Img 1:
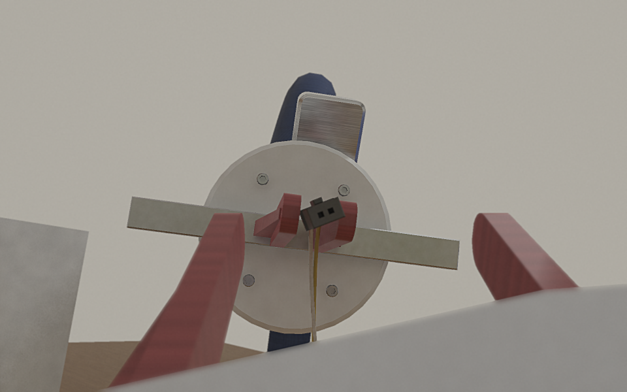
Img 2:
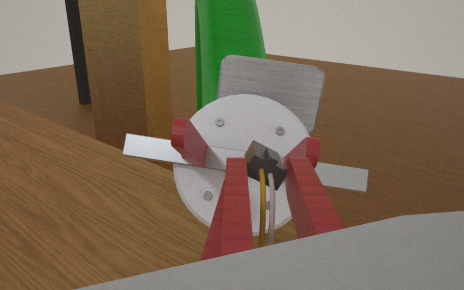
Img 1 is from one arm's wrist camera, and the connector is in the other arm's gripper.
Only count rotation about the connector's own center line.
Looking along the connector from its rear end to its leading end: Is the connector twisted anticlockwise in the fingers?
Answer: no
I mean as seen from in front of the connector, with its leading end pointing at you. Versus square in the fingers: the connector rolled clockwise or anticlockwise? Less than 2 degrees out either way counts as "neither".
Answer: anticlockwise
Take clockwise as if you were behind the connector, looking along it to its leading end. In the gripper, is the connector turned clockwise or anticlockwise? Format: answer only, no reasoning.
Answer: clockwise
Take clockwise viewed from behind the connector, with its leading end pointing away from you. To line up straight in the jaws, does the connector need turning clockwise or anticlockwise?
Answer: anticlockwise
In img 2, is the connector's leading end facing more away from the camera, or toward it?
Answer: away
